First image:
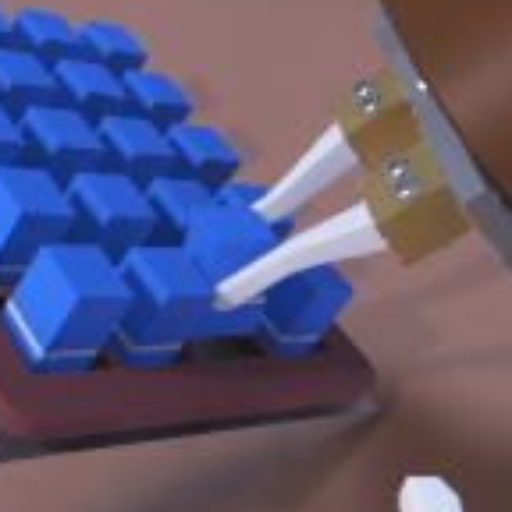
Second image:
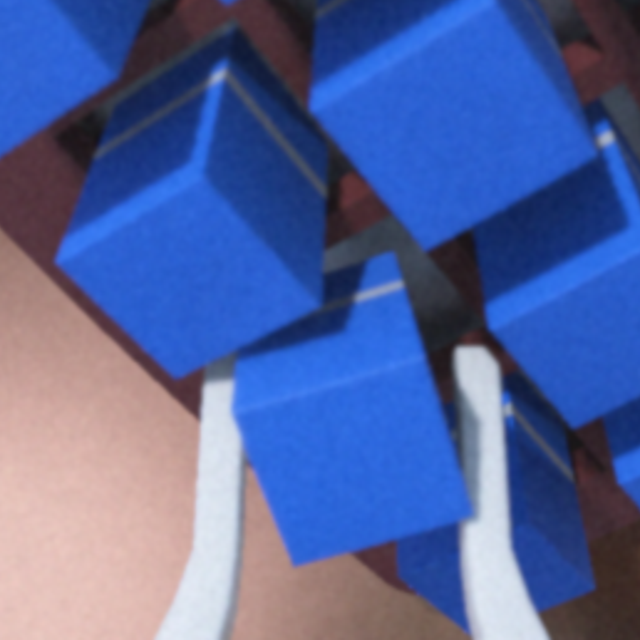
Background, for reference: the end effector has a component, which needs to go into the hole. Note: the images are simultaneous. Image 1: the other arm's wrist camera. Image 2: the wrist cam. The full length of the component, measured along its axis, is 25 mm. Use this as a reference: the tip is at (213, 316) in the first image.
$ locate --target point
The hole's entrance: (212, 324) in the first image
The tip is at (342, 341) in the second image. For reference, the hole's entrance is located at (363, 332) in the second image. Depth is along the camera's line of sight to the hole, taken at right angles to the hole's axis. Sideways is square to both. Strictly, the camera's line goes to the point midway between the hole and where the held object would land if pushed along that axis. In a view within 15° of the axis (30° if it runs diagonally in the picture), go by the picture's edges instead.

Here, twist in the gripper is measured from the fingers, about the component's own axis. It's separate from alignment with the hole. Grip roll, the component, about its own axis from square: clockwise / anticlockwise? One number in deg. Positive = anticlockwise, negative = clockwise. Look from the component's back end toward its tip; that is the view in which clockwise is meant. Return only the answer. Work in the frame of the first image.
17
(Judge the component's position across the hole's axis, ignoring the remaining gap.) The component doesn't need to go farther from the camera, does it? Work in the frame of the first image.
Yes, it does.
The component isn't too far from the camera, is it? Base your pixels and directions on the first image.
No, it isn't.
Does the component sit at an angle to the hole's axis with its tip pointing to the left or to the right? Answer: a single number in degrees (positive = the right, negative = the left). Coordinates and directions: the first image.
19
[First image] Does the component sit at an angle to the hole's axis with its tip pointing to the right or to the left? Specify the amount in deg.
Right, 19 deg
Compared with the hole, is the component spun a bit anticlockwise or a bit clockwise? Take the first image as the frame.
clockwise
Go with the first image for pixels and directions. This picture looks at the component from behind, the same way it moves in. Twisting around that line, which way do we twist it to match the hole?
Counterclockwise.
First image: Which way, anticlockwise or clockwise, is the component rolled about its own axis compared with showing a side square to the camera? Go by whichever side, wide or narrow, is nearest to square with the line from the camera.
Anticlockwise
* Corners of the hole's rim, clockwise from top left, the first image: (156, 293), (217, 291), (267, 356), (205, 361)
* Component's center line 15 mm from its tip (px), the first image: (226, 261)
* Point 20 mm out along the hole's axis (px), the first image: (257, 261)
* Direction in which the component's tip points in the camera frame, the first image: [-0.14, 0.89, 0.44]
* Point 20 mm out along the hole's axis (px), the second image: (364, 483)
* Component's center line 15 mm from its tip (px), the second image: (349, 409)
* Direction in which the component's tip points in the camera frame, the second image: [-0.05, -0.12, 0.99]
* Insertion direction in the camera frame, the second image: [0.00, -0.44, 0.90]
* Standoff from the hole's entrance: 3.4 mm
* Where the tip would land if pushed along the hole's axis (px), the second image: (342, 319)
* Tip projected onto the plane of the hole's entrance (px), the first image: (205, 327)
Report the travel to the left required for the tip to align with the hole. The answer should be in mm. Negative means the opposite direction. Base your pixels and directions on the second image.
-2.1
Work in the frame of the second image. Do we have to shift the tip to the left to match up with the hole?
No
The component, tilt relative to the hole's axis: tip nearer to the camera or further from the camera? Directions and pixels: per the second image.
Further
